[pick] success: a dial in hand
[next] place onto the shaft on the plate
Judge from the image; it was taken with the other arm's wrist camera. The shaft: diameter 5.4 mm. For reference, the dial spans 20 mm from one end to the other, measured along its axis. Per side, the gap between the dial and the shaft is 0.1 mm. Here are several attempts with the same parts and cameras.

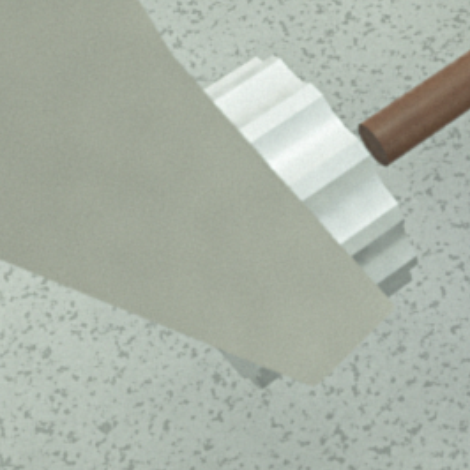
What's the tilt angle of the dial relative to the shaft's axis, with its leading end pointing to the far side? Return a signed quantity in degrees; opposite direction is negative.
0
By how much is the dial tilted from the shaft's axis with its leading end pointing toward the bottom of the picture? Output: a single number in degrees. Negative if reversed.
0
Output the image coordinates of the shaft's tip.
(373, 145)
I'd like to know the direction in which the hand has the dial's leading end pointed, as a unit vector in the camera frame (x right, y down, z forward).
[0.76, -0.59, 0.29]

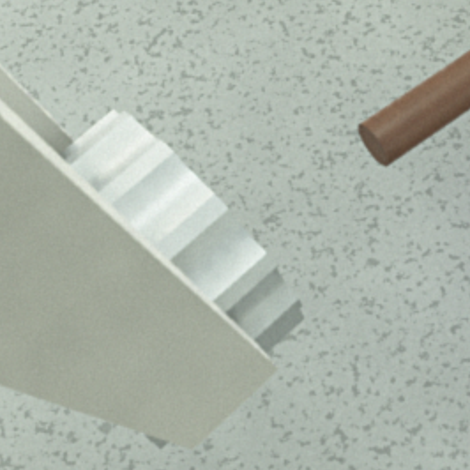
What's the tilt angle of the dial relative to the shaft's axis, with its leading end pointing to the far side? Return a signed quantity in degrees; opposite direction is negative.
-2
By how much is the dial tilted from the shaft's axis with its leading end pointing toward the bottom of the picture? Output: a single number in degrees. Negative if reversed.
-7
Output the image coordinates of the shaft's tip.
(373, 145)
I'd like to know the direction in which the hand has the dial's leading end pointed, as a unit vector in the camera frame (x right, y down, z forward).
[0.70, -0.68, 0.22]

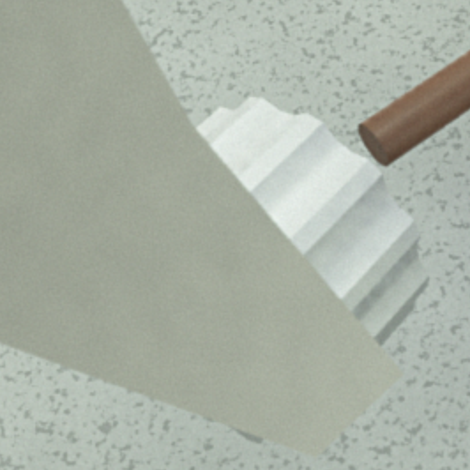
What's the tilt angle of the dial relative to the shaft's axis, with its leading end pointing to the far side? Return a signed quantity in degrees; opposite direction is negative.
17
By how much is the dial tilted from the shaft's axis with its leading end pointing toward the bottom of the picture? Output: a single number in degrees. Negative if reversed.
-9
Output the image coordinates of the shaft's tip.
(373, 145)
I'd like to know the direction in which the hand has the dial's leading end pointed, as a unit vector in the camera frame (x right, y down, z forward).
[0.53, -0.67, 0.52]

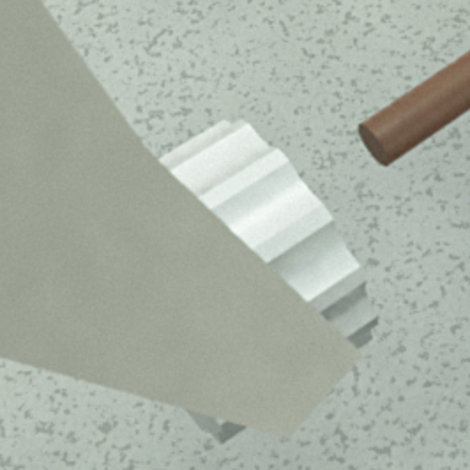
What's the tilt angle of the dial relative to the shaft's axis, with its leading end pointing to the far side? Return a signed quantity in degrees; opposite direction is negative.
2
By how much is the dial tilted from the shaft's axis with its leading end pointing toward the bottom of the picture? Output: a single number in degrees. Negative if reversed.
2
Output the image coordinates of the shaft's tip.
(373, 145)
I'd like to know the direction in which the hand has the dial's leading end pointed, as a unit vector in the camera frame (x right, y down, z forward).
[0.76, -0.56, 0.33]

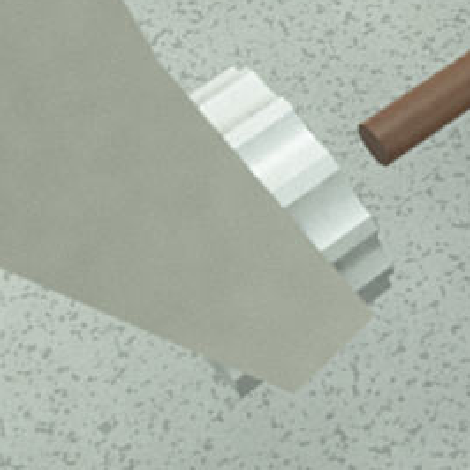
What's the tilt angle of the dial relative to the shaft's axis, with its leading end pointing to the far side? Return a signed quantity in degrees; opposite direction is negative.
-3
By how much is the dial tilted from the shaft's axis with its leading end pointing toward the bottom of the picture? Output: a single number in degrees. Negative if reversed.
-1
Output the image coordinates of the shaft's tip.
(373, 145)
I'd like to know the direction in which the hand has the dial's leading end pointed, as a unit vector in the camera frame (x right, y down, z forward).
[0.76, -0.60, 0.24]
